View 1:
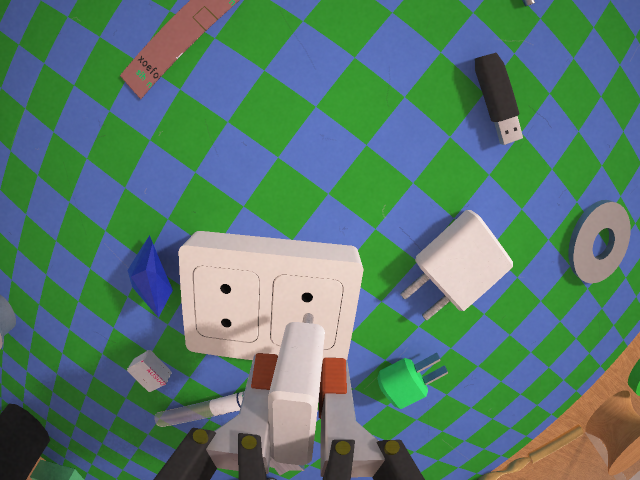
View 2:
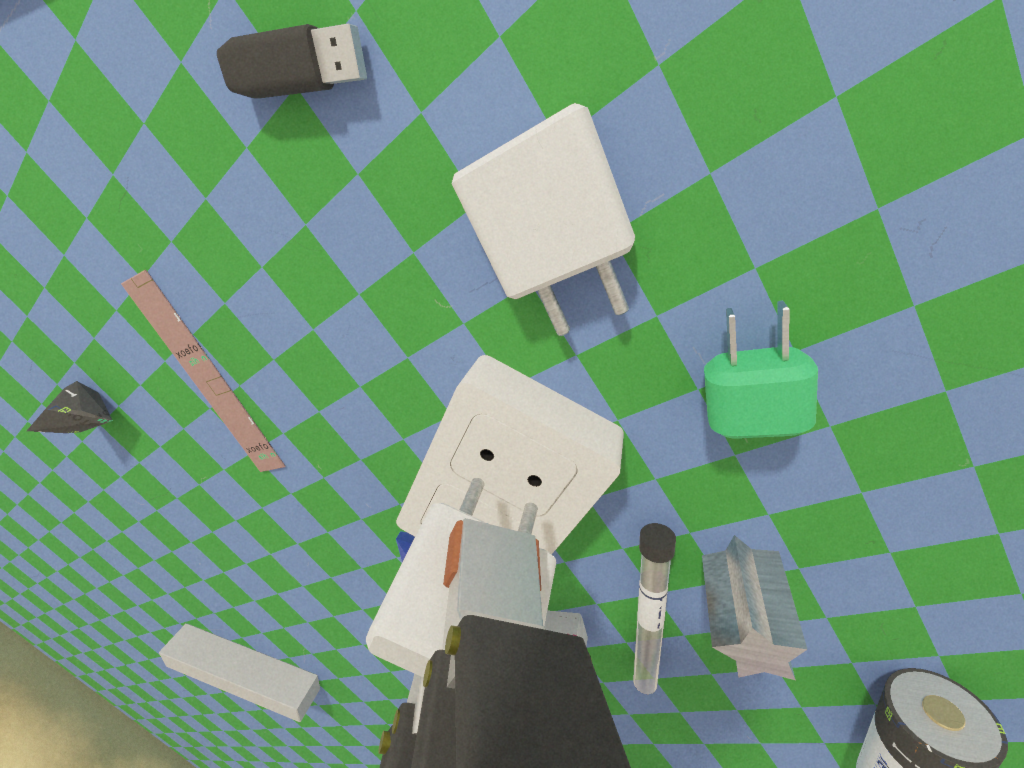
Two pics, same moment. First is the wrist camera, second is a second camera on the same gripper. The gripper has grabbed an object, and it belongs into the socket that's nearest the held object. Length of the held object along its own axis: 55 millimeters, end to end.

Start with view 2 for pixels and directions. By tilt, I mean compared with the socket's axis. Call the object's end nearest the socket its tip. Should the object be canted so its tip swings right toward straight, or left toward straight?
Right
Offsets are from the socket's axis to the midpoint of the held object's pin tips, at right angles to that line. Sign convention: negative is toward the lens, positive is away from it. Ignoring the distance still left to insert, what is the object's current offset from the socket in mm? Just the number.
-1.3
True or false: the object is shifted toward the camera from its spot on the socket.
True
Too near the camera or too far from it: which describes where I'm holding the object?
Too near the camera.
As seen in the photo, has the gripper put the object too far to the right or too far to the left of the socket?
It has put it too far to the right.
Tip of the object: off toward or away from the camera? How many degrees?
Toward, 4°
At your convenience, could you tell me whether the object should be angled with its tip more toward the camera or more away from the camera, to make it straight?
Away
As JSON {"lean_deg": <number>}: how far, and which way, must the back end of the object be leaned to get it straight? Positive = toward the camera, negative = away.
{"lean_deg": 4}
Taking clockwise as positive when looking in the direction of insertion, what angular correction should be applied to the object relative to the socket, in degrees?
2°
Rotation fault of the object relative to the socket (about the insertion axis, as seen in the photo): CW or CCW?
CCW
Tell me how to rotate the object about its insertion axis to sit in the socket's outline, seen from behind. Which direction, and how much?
Clockwise, 2 degrees
